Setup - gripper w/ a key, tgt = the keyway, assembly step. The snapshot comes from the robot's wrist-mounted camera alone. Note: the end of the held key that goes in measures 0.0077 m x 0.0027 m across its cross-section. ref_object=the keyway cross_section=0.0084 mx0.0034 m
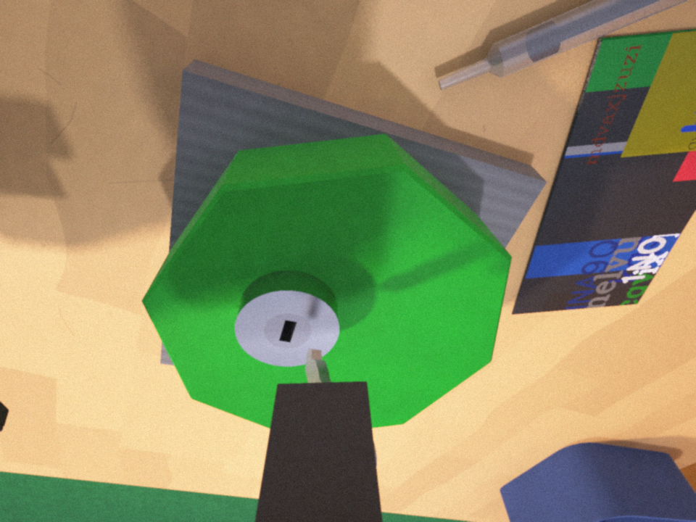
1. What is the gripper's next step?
Tilt the key's rear end 8° left and 11° away from the camera, pivoting on its tip. Shift the key 0.007 m left and 0.001 m towards the camera. Then slide it straight in.
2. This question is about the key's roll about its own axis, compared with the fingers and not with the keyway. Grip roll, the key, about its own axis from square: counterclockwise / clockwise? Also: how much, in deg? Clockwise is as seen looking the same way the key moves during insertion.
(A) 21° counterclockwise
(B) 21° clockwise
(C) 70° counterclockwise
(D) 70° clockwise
B
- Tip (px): (312, 352)
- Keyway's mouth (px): (287, 331)
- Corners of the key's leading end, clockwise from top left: (308, 348), (317, 349), (315, 356), (306, 355)
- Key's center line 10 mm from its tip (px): (318, 375)
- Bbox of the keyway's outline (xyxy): [278, 319, 296, 342]
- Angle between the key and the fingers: 15°
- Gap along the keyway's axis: 0.008 m
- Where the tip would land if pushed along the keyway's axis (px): (311, 332)
